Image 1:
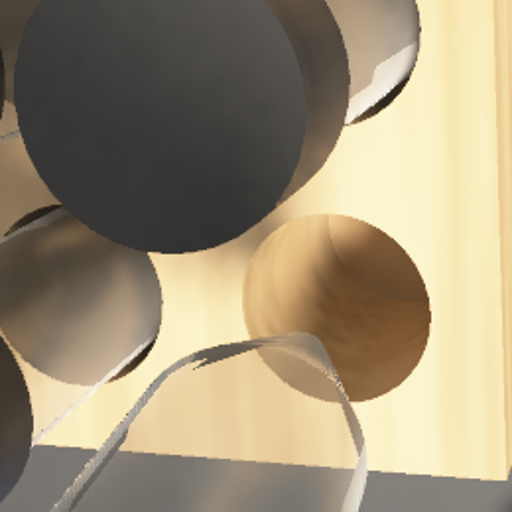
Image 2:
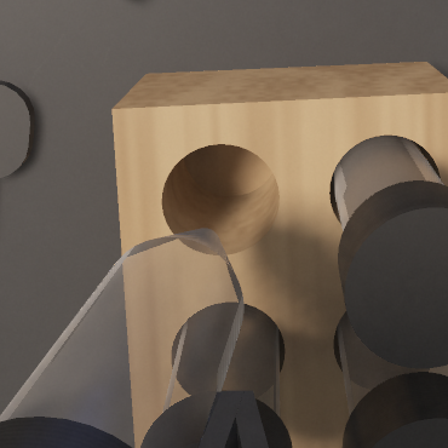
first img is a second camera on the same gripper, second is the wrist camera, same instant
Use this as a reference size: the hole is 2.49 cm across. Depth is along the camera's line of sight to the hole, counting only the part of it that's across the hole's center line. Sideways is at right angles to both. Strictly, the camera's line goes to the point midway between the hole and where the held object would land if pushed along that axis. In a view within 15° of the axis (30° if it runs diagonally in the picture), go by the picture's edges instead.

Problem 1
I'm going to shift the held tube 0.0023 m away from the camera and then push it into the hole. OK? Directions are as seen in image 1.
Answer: Not yet. Tilt the held tube's rear end 6° left and 5° away from the camera, pivoting on its leading end. Then make that move, and guide it straight in.

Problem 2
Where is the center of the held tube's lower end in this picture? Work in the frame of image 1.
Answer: (301, 355)

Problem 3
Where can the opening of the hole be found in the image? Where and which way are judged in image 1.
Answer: (334, 309)

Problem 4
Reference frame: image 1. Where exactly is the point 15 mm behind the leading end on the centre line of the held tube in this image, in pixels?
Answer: (262, 428)

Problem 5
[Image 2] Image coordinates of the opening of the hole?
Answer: (221, 200)

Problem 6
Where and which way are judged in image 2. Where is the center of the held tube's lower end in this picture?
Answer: (205, 242)

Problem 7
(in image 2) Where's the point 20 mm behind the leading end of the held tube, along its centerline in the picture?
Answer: (173, 303)

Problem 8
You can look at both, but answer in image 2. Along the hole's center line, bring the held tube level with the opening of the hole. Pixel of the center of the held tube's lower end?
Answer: (213, 207)

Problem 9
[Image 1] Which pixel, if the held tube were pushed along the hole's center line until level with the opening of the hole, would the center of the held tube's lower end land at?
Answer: (347, 298)

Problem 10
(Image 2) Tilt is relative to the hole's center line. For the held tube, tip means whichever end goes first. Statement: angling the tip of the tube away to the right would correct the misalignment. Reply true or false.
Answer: false

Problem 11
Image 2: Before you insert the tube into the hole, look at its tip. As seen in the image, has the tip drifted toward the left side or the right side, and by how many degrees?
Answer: The right side, 7 degrees
